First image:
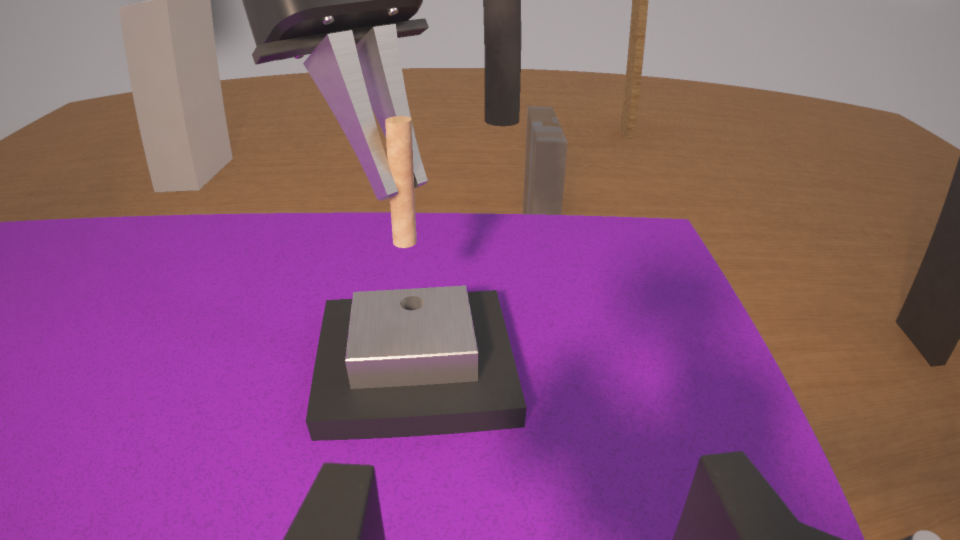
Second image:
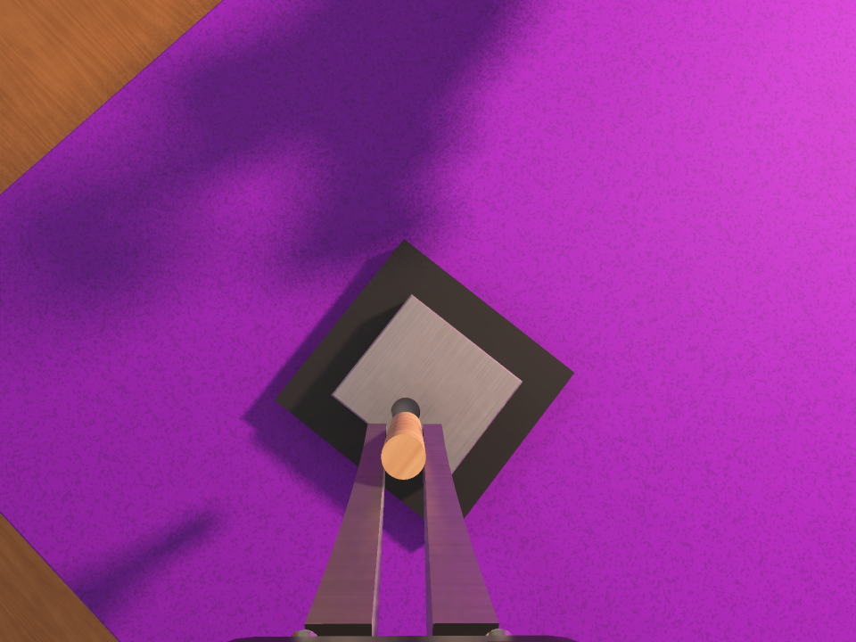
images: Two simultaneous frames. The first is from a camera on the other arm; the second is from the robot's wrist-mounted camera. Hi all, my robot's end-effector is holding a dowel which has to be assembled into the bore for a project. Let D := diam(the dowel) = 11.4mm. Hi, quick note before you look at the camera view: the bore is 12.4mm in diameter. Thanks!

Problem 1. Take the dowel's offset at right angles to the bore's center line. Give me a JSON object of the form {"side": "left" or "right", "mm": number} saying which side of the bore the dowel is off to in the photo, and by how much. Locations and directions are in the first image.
{"side": "left", "mm": 1.3}
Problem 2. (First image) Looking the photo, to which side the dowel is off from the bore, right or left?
Left
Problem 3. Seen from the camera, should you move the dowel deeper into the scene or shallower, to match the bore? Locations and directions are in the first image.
Shallower
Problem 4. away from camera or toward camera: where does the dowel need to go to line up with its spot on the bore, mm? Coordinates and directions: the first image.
toward camera, 1.8 mm
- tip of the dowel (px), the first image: (404, 241)
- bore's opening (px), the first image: (412, 303)
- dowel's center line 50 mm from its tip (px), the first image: (399, 142)
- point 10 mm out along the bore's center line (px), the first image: (410, 286)
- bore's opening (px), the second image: (405, 412)
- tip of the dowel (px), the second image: (405, 427)
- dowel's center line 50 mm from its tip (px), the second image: (403, 450)
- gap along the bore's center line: 35.0 mm
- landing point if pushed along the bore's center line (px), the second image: (405, 417)
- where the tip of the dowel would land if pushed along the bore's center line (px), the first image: (409, 301)
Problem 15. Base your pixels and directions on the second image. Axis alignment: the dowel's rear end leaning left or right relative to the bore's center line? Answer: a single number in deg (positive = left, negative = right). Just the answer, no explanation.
0.5
